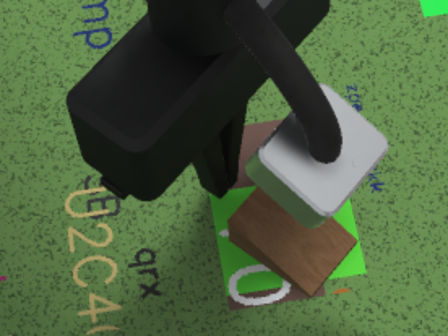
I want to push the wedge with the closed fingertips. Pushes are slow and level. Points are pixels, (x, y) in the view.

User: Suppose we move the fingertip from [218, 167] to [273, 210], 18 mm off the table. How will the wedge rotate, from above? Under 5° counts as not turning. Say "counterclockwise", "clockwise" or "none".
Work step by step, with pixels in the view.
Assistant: In the view, it goes mostly right.
The center of mass is at [282, 227]. Projected to the push's height, it's at [282, 218].
The push's line passes through the center of mass.
Pushing right, through the center of mass, slides it with almost no turn.
Answer: none
